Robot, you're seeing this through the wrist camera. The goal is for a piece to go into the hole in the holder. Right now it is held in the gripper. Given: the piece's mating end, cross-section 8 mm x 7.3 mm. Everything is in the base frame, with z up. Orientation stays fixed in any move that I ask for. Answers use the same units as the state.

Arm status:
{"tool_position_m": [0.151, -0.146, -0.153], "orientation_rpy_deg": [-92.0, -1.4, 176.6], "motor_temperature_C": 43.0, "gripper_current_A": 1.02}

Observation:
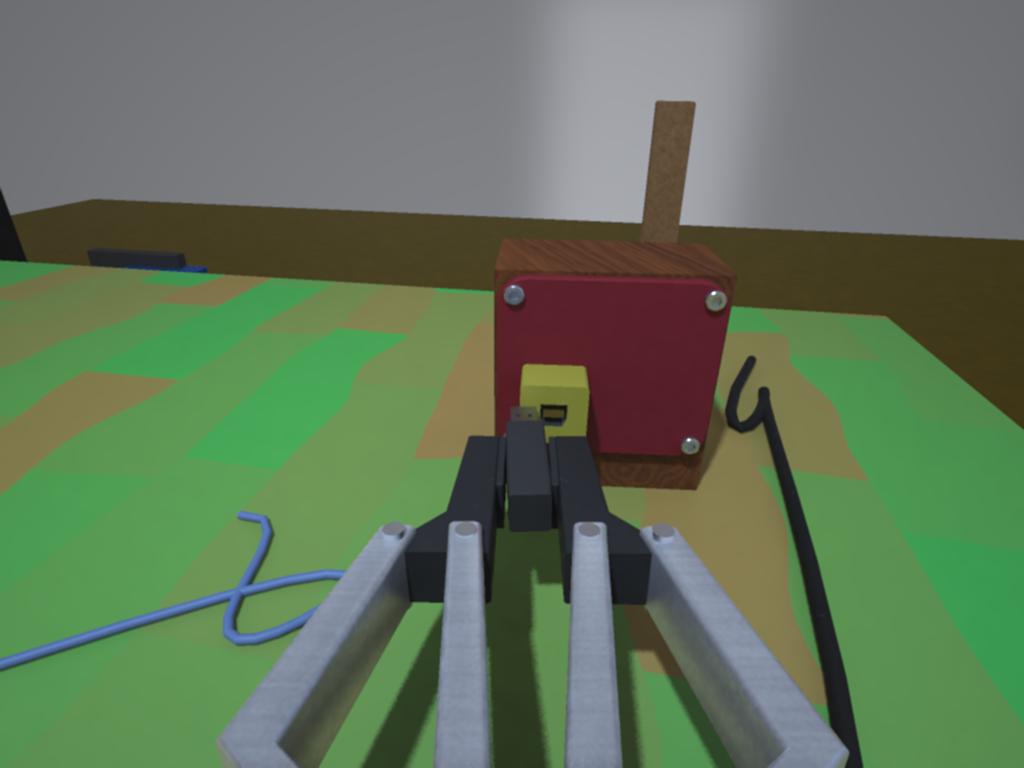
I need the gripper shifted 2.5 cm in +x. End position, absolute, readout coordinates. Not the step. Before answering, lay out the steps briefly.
Now at [0.151, -0.146, -0.153]
Move by [0.025, 0.000, 0.000]
x: 0.151 + 0.025 = 0.176
y: -0.146 + 0.000 = -0.146
z: -0.153 + 0.000 = -0.153
Answer: [0.176, -0.146, -0.153]
